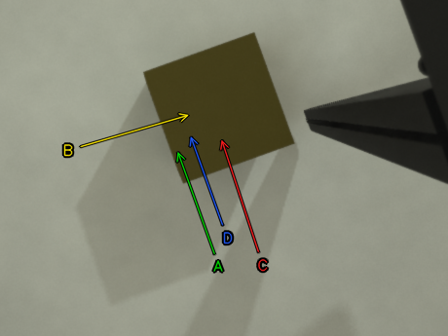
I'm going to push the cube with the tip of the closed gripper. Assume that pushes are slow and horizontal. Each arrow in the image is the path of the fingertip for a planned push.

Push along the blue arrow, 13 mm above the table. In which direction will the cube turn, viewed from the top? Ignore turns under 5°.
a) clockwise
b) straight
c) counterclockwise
a

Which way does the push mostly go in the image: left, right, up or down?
up
